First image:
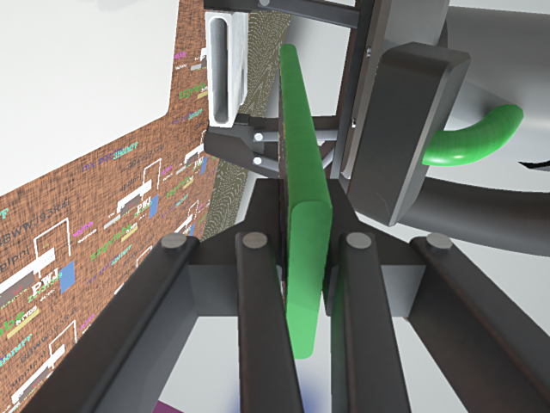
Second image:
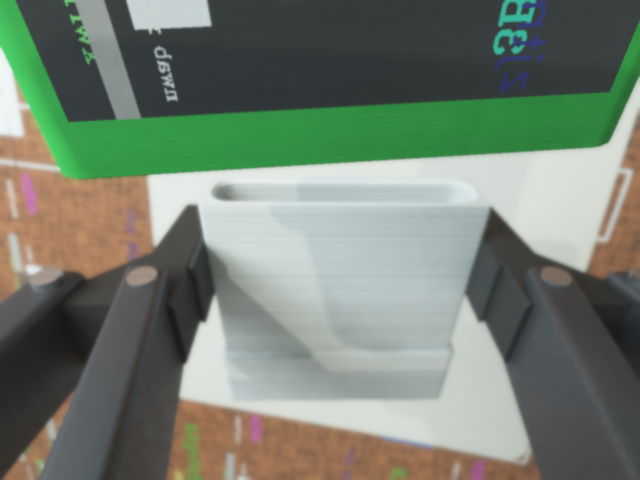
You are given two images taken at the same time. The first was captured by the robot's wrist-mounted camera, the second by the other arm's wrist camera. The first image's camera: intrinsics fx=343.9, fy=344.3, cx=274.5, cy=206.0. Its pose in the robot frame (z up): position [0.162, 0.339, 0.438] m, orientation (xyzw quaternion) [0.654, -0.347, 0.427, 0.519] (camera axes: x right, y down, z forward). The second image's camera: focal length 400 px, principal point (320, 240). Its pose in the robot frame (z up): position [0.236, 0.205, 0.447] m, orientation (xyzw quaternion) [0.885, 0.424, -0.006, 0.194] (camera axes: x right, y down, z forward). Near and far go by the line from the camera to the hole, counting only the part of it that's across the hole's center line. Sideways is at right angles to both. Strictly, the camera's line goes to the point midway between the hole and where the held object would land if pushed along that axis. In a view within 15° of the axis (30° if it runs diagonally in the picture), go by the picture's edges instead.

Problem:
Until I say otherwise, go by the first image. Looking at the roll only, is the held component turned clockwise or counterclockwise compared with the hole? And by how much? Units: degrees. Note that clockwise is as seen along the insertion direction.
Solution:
3° counterclockwise
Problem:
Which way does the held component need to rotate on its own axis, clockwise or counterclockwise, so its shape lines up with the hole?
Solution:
Clockwise
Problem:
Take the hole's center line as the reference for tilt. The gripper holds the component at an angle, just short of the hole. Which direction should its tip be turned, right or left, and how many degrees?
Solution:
Right, 4 degrees
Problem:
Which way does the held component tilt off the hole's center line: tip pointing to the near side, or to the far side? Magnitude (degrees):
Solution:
1° to the near side
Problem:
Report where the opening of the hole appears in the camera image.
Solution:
(219, 74)
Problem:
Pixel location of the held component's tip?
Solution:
(286, 103)
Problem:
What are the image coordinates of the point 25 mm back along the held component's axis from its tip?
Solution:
(288, 126)
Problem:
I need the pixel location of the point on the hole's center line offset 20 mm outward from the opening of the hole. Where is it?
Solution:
(211, 86)
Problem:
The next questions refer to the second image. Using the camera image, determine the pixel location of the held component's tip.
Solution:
(341, 146)
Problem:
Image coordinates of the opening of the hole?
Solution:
(344, 190)
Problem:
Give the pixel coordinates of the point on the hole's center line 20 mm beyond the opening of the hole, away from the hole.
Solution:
(350, 83)
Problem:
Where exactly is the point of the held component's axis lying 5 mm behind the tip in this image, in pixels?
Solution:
(341, 91)
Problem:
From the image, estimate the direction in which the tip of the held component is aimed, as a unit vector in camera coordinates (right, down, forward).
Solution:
[0.03, 0.78, 0.62]
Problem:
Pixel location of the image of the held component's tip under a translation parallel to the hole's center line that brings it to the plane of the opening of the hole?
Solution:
(332, 319)
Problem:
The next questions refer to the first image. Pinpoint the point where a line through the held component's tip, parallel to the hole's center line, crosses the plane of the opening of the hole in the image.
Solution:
(287, 88)
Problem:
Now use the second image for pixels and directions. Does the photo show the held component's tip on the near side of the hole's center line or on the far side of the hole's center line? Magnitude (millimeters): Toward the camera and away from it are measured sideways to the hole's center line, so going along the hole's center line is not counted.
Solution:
34.4 mm to the near side
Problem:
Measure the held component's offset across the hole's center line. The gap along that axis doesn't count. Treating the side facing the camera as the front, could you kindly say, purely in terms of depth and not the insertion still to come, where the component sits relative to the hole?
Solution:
In front of it
